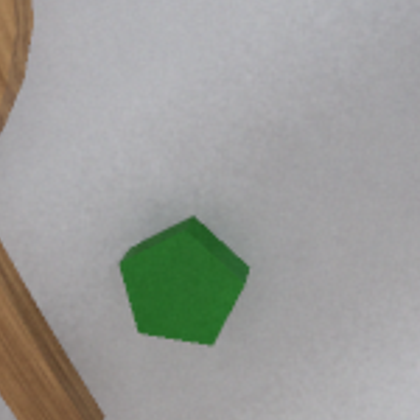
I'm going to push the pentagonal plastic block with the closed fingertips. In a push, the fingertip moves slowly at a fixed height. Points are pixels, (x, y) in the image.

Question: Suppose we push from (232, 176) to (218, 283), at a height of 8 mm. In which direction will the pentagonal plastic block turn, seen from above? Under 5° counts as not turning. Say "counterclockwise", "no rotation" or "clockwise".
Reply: clockwise
